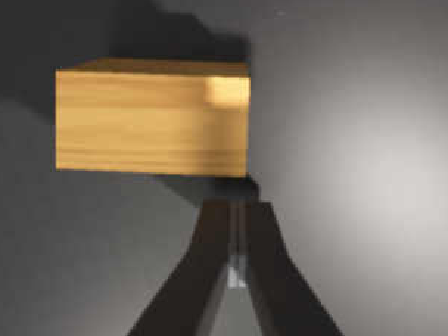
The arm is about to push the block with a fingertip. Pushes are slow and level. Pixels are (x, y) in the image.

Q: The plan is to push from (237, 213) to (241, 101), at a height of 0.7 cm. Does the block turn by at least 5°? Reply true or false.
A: true
